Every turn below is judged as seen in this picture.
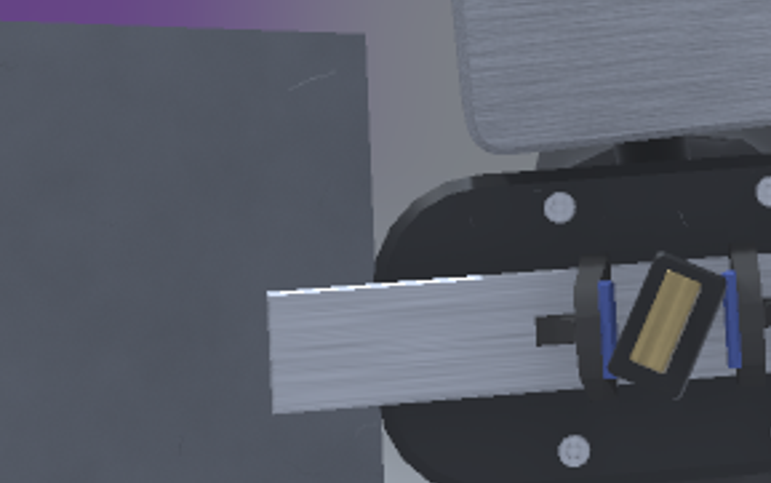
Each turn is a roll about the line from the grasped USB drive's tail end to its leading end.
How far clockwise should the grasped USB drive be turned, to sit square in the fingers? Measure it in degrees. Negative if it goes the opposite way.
-27.1
